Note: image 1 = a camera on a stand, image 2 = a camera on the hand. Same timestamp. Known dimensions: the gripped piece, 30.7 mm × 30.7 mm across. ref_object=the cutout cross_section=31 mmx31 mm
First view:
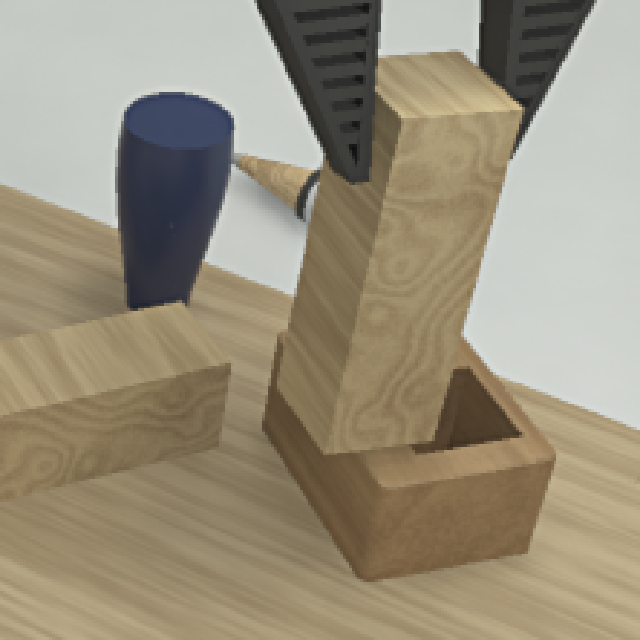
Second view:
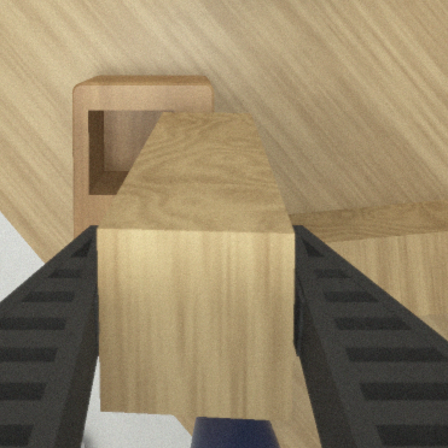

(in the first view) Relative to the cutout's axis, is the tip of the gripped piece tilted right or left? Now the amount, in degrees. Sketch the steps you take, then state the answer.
Tip at [353, 413]
50 mm back along its center line: [392, 249]
If it were straight, that would be at [386, 254]
The difference has a component of 4.5 px right
At about 4.16 px/mm, that's 4.5 / 4.16 = 1.1 mm
Its rear end leans asin(1.1 / 50) = 1° that way, so its tip points left
So: Left, 1°
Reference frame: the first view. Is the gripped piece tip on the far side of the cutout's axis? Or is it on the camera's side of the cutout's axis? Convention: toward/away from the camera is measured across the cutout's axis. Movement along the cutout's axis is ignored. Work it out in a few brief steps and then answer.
The first view: tip at [353, 413], cutout at [443, 409]
The second view: tip at [206, 155], cutout at [131, 152]
Let g be the gap along the axis, d the offset away from the first view's camera, and s the offset to the right in the first view
s ≈ -22.4 mm
In the first view it looks -6.1 mm out along the axis: 0.8 g + 0.6 d + 0.02 s = -6.1
In the second view it looks -10.8 mm out along the axis: 0.26 g + 0.96 d - 0.11 s = -10.8
Solving: g = 4.1 mm, d = -14.9 mm
So: Camera's side
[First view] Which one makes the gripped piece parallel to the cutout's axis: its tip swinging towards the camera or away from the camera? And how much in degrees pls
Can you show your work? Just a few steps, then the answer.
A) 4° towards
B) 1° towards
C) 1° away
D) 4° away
If it were straight, the gripped piece would be seen about 52° from end-on
It's seen about 56° from end-on
Its rear end leans 56 - 52 = 4° away from the camera, so its tip points towards the camera
So: D
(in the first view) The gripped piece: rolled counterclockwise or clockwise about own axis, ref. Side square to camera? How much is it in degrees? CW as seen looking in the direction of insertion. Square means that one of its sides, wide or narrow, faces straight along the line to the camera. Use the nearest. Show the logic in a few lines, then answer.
Across its tip, its midline runs from [299, 419] to [405, 406]
Square to the camera, that would run from [295, 400] to [411, 426]
So it's rolled about 33° counterclockwise
So: Counterclockwise, 33°
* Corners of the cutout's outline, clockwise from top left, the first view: [365, 383], [468, 366], [524, 436], [416, 455]
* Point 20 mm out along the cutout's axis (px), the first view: [458, 349]
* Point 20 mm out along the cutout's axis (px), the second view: [123, 167]
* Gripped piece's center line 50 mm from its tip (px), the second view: [202, 212]
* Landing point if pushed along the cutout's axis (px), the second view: [206, 153]
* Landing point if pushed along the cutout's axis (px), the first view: [350, 425]
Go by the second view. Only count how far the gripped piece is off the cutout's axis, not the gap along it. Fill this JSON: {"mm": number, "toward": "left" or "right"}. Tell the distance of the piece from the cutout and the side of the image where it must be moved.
{"mm": 27.0, "toward": "left"}
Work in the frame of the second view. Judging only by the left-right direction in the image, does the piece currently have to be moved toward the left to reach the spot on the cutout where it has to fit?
Yes
